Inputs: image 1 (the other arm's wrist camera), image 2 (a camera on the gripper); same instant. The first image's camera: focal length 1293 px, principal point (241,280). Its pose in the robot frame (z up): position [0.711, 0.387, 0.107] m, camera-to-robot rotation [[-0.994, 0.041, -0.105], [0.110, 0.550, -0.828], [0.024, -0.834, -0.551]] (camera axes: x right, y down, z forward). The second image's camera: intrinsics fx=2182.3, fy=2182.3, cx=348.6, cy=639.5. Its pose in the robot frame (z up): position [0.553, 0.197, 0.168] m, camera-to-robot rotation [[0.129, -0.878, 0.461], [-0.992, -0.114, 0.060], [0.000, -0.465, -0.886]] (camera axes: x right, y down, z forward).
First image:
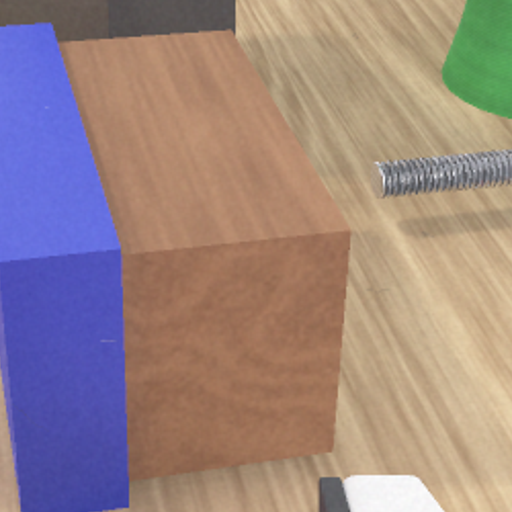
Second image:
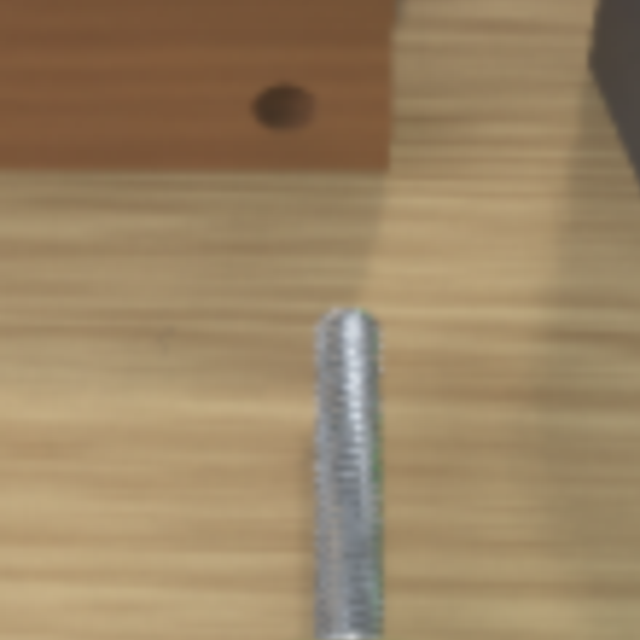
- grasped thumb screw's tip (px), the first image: (376,180)
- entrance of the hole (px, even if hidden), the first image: (243,200)
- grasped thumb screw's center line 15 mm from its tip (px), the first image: (465,171)
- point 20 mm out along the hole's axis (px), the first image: (371,187)
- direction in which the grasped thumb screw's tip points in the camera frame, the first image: [-0.97, 0.11, -0.21]
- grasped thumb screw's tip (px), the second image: (349,325)
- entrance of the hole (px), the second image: (286,108)
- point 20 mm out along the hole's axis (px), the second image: (283,282)
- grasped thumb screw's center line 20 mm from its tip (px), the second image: (349,518)
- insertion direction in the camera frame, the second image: [0.00, -0.89, 0.46]
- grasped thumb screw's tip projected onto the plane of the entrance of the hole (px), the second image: (349,125)
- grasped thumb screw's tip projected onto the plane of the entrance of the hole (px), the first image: (234,194)
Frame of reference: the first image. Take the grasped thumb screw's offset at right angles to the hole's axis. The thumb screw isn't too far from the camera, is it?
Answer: Yes, it is.
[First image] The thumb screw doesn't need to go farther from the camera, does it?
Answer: No, it doesn't.
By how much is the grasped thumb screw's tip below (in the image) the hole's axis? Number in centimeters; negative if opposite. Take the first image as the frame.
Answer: -0.1
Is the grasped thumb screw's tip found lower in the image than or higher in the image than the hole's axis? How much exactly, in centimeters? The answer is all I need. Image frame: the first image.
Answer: 0.1 cm higher
